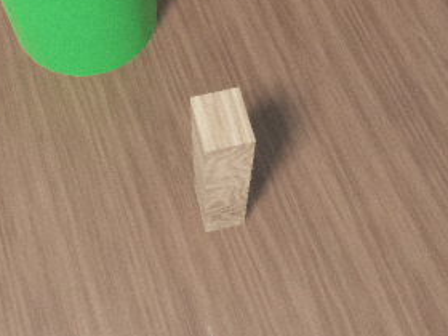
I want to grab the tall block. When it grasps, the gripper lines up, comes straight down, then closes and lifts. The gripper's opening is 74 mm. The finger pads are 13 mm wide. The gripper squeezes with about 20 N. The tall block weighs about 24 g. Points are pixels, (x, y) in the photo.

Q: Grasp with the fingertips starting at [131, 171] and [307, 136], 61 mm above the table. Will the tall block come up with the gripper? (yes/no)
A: yes
